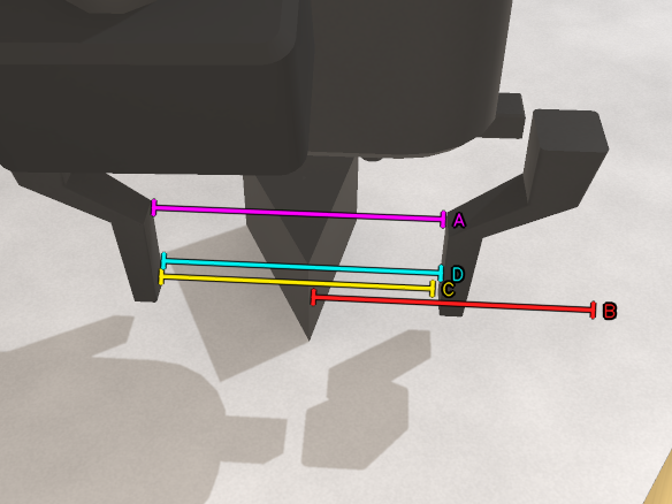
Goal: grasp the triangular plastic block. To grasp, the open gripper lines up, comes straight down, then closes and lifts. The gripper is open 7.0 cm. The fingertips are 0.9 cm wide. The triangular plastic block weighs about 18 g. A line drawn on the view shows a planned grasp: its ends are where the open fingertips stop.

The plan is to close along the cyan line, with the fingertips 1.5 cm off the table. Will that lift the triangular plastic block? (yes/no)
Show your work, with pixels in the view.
Open fingertips: (163, 260) and (440, 273)
Way in: clear.
The fingers overlap it by 1.1 cm from their tips.
Width at the pads: 1.0 cm
Once gripped, the pads press on it about 20° from head-on.
Weight: about 18 g
Center of mass: (303, 222), 2.0 cm horizontally from the middle of where it's gripped
The pads can hold that.
Answer: yes
